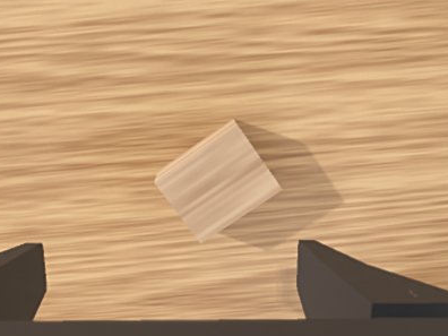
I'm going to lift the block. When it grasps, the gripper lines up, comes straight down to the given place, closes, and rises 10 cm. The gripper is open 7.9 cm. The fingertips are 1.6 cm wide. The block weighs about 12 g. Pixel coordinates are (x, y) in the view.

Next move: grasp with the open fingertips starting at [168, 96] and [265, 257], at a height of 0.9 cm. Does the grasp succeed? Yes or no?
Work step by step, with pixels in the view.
Way in: clear.
The fingers overlap it by 0.7 cm from their tips.
Width at the pads: 3.2 cm
Once gripped, the pads press on it head-on.
Weight: about 12 g
Center of mass: [217, 179], 0.1 cm horizontally from the middle of where it's gripped
The pads can hold that.
Answer: Yes
